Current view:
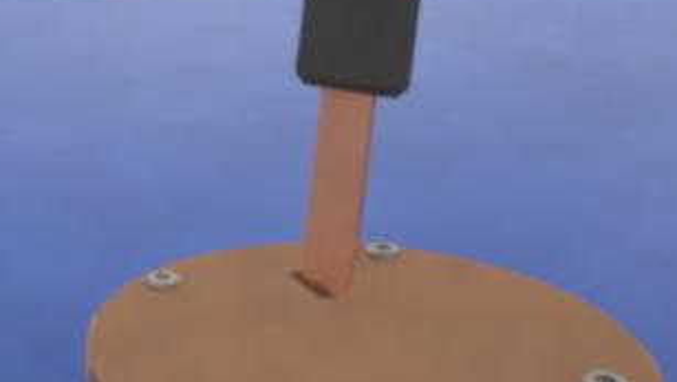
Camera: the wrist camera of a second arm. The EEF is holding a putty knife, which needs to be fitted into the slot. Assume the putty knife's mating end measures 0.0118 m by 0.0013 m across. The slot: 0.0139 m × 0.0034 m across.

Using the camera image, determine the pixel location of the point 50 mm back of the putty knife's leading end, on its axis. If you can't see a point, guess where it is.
(357, 20)

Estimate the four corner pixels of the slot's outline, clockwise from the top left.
(287, 273), (303, 270), (338, 296), (321, 298)

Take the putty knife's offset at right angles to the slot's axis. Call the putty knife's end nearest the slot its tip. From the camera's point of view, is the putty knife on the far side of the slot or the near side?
The near side

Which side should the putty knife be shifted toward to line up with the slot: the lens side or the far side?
the far side

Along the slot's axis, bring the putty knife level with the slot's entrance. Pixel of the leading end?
(325, 297)

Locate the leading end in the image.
(325, 285)

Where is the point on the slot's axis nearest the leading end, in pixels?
(312, 272)

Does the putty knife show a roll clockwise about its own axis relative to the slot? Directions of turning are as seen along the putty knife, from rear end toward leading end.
No

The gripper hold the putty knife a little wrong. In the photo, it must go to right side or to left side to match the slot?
Left side

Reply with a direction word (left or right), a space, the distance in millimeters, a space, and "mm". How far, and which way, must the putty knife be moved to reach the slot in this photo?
left 3 mm

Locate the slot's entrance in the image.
(312, 284)

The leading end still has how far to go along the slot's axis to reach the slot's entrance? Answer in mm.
2 mm

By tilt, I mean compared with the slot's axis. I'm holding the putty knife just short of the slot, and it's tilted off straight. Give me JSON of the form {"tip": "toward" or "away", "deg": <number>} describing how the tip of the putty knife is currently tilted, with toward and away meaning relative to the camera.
{"tip": "toward", "deg": 9}

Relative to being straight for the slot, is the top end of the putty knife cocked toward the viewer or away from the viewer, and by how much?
Away from the viewer, 9°
